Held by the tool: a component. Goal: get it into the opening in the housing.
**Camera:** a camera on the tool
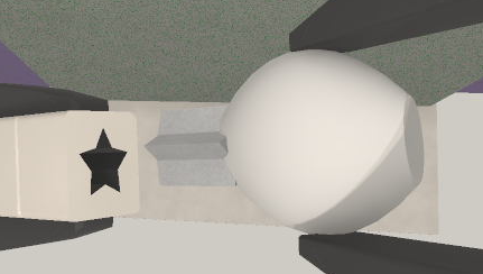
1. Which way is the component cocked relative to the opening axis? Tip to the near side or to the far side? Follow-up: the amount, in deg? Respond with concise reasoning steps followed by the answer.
If it were straight, the component would be seen about 52° from end-on
It's seen about 52° from end-on
Its back end leans 52 - 52 = 0°
=> 0°

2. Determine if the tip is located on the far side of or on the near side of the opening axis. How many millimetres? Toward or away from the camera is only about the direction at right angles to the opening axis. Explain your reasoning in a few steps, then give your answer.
Tip at (167, 149), opening at (104, 164)
Gap along the axis ≈ 21.1 mm
Pushed straight in, it lands at (108, 151)
Its miss has a component of 4.0 px to the far side
Scale that way ≈ 2.44 px/mm
Offset = 4.0 / 2.44 = 1.6 mm
=> Far side, 1.6 mm

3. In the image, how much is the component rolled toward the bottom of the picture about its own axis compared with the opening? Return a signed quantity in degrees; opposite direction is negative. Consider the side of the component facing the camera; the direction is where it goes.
+12

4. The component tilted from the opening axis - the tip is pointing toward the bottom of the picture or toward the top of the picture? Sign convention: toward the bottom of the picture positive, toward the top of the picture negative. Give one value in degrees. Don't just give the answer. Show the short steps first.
Tip at (167, 149)
50 mm back along its center line: (362, 141)
If it were straight, that would be at (362, 141)
The difference has a component of 0.0 px toward the bottom of the picture
At about 4.93 px/mm, that's 0.0 / 4.93 = 0.0 mm
Its back end leans asin(0.0 / 50) = 0° that way
=> 0

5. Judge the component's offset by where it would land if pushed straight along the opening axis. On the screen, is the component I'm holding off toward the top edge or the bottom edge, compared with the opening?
top

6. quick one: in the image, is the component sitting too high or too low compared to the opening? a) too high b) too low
a

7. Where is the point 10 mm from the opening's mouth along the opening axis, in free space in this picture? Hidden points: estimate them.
(131, 163)

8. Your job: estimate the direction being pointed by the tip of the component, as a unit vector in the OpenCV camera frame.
[-0.69, 0.04, 0.72]
